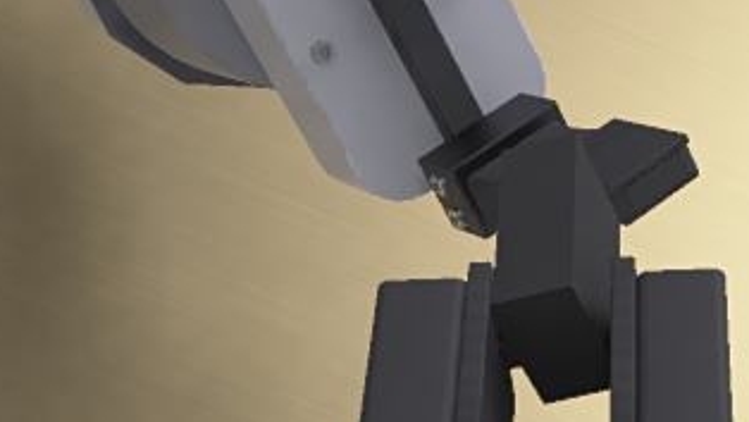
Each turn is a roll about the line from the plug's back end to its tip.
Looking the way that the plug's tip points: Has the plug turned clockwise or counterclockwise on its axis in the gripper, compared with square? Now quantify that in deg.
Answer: 16° counterclockwise
